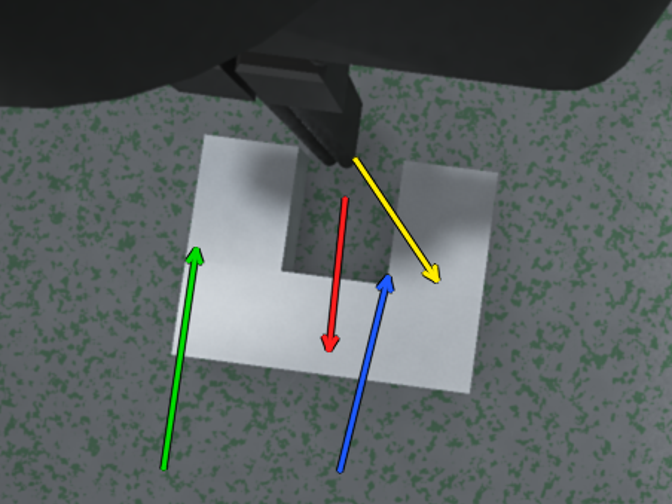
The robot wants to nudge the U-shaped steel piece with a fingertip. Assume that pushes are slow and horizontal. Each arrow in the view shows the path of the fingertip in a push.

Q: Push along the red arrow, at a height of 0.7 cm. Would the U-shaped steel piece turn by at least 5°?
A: No
